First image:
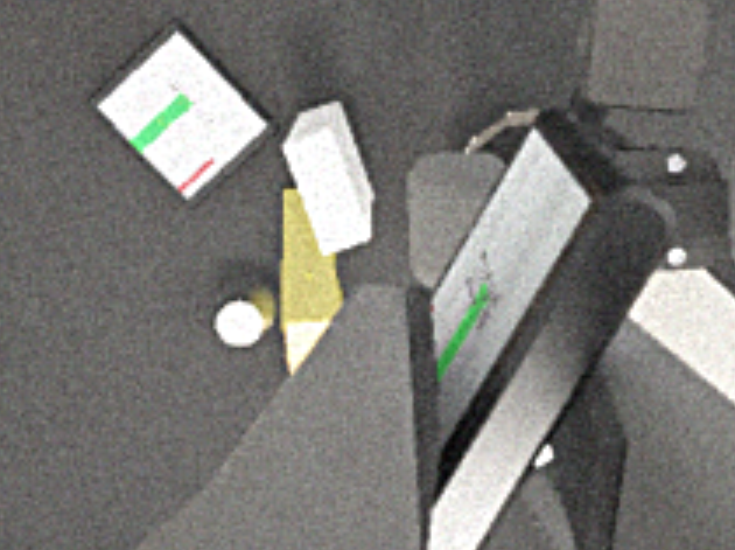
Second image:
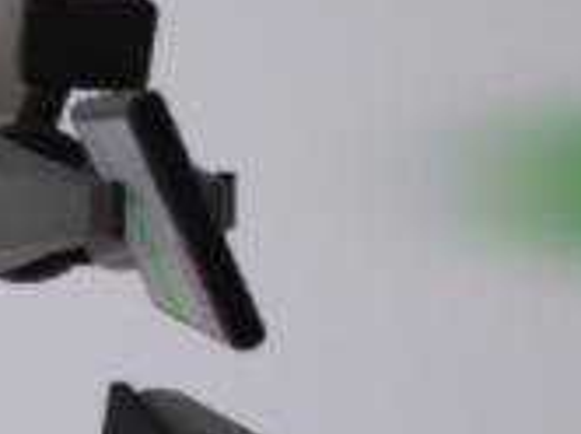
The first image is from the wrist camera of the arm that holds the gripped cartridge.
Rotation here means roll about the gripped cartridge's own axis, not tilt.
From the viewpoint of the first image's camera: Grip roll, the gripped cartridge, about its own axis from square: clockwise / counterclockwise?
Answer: Clockwise
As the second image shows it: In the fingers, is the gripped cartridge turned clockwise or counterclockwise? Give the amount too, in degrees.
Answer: 24 degrees counterclockwise
